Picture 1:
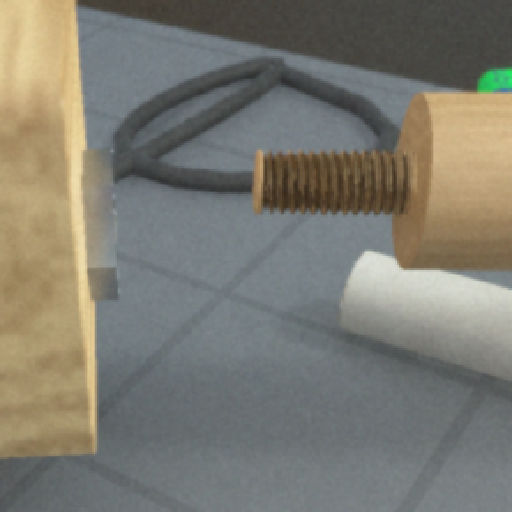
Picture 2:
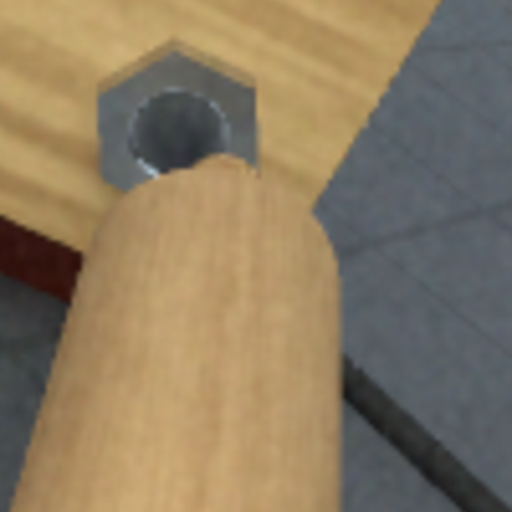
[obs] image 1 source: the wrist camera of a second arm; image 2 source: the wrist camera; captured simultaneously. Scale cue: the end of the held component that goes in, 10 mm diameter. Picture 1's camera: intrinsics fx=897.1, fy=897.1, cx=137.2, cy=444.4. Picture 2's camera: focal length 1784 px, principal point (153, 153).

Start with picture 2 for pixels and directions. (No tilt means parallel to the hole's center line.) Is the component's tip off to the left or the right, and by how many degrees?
The right, 5°
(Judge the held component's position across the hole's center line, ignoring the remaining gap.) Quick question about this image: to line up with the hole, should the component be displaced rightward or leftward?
It should be displaced leftward.
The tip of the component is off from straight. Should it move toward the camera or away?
toward
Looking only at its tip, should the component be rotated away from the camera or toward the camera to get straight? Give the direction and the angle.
Toward the camera, 3°
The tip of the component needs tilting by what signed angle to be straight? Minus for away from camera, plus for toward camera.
+3°
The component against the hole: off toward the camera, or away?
toward the camera
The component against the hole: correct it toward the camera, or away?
away
